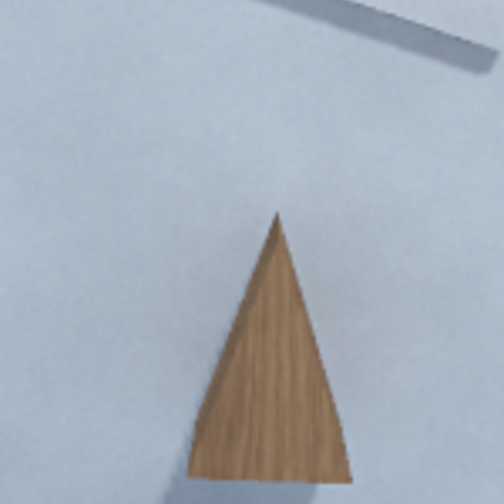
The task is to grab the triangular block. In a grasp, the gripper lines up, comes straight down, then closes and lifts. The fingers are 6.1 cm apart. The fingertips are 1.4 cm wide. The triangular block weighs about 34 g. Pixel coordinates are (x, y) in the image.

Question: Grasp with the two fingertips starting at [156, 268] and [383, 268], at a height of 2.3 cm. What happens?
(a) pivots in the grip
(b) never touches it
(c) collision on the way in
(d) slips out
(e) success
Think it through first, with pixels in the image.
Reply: Way in: clear.
The fingers overlap it by 1.7 cm from their tips.
Width at the pads: 1.2 cm
Once gripped, the pads press on it about 20° from head-on.
Weight: about 34 g
Center of mass: [272, 376], 3.1 cm horizontally from the middle of where it's gripped
The pads can hold that.
Answer: e
